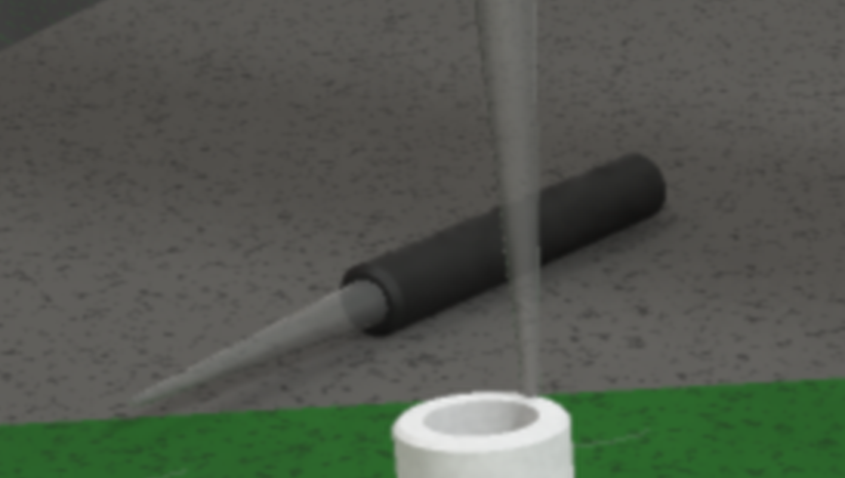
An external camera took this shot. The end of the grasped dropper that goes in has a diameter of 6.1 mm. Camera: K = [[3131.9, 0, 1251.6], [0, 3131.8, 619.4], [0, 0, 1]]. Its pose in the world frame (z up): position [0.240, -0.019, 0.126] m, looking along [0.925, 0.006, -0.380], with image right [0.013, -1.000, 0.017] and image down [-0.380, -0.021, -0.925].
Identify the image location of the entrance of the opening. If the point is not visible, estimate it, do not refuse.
(481, 417)

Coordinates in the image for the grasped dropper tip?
(531, 395)

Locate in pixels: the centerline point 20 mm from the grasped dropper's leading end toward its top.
(511, 100)

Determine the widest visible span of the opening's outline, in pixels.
118 px

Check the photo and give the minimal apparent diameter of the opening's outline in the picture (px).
36 px

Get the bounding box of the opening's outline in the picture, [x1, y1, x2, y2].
[422, 399, 539, 436]

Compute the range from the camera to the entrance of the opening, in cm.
21.8 cm

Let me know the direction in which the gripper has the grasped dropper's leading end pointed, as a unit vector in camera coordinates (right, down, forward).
[0.01, 0.97, 0.24]

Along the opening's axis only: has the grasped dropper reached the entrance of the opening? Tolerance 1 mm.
Yes

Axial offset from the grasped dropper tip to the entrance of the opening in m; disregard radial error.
0.0002 m

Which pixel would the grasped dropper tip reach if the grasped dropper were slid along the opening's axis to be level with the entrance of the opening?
(531, 399)

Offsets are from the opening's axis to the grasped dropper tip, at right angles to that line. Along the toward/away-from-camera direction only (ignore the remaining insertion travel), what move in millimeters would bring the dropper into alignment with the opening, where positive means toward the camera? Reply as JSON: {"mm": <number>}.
{"mm": 3.5}

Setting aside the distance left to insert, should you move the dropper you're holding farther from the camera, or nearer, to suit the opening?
Nearer

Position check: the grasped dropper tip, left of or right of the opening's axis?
Right

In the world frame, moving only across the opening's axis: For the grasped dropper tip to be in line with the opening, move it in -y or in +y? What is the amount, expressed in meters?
+y, 0.0025 m

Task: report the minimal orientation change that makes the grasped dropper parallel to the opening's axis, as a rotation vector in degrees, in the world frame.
[2, -9, 0]

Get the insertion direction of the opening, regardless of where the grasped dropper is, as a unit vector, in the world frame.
[0.00, 0.00, -1.00]

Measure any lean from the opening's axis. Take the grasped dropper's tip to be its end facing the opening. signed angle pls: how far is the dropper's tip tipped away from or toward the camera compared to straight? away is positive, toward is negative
-9°

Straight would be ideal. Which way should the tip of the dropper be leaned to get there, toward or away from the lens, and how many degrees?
Away from the lens, 9°

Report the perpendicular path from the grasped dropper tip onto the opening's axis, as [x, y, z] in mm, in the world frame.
[-4.2, 2.5, 0.0]

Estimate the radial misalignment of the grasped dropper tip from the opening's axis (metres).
0.0049 m
